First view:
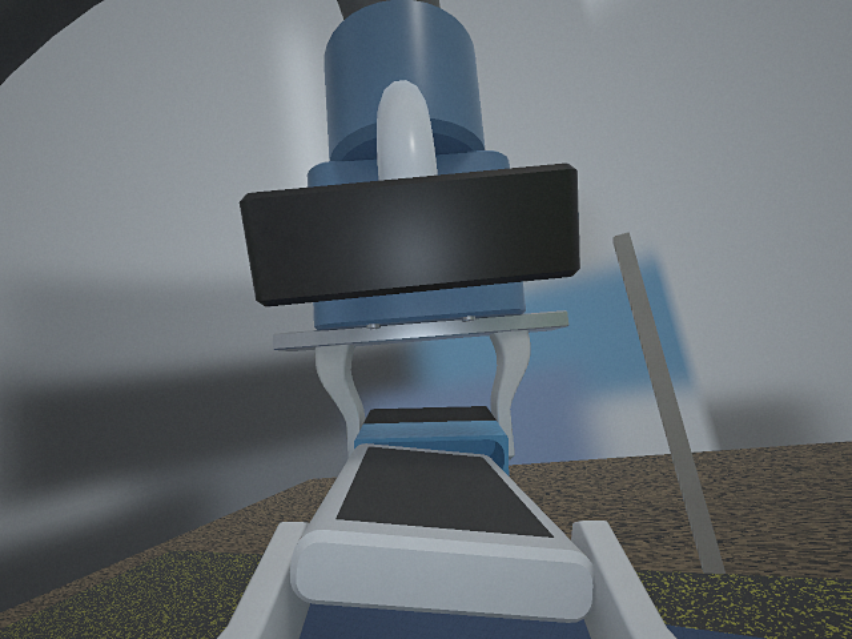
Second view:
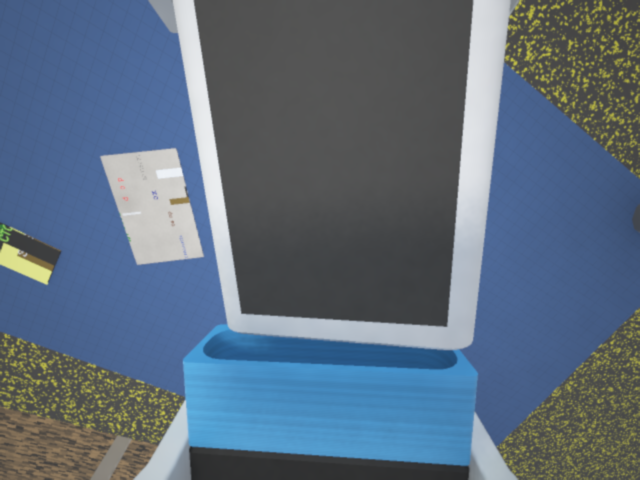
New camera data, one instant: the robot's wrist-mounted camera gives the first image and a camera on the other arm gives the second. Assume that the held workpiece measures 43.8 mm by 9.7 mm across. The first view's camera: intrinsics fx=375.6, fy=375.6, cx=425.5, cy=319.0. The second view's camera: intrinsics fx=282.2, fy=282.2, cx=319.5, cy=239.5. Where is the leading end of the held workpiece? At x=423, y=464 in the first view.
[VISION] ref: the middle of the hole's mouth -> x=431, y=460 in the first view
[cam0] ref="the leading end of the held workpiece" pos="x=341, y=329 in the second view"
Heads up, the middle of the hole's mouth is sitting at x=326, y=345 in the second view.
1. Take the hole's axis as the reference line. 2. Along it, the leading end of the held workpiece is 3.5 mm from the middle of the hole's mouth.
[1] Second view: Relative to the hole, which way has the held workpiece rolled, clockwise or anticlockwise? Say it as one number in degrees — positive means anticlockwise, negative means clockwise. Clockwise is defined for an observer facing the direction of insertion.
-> -8

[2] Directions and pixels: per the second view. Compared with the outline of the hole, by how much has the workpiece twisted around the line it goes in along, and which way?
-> Clockwise, 8°.

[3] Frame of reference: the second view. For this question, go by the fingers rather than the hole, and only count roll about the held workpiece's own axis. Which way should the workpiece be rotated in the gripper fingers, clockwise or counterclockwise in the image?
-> Counterclockwise

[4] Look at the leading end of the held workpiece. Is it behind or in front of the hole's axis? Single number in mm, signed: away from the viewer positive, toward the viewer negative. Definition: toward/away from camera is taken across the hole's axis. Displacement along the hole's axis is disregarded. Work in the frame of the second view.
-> -0.2

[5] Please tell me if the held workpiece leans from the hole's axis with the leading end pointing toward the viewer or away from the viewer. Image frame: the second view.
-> Away

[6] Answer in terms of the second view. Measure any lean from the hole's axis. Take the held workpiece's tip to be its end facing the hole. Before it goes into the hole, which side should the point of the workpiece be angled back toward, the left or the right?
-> It should be angled back toward the left.
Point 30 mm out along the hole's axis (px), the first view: x=435, y=510
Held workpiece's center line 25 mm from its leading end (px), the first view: x=428, y=490
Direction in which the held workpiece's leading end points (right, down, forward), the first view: [-0.06, 0.13, 0.99]
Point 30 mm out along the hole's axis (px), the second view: x=328, y=184
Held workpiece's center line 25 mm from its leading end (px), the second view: x=335, y=194
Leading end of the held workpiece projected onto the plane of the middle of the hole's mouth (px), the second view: x=341, y=346
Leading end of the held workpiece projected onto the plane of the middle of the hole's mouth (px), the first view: x=423, y=460

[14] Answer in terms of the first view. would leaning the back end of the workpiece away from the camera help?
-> yes

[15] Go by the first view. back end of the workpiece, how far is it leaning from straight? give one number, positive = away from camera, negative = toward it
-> -9°
